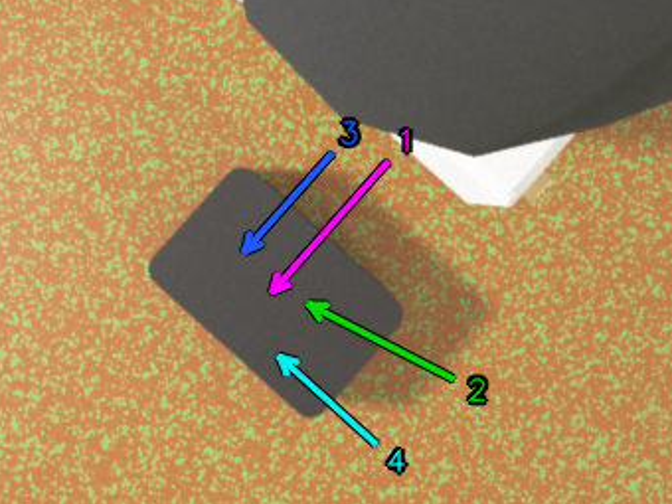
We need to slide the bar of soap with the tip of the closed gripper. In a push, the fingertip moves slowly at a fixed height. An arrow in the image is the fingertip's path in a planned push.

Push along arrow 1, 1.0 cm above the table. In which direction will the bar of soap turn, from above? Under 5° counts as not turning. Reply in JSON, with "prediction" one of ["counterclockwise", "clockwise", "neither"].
{"prediction": "neither"}
